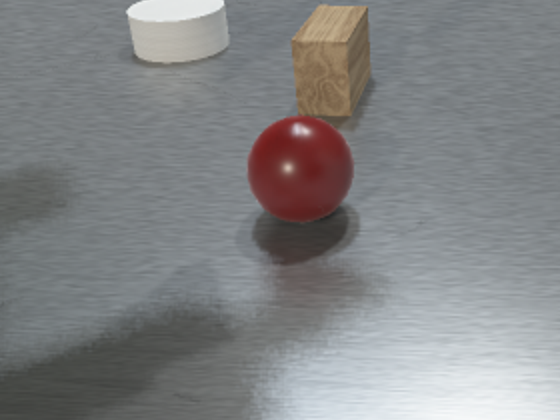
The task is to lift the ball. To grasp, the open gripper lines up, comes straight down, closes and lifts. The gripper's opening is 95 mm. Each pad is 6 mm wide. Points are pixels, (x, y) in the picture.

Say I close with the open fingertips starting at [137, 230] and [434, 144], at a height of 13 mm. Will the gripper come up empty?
No.
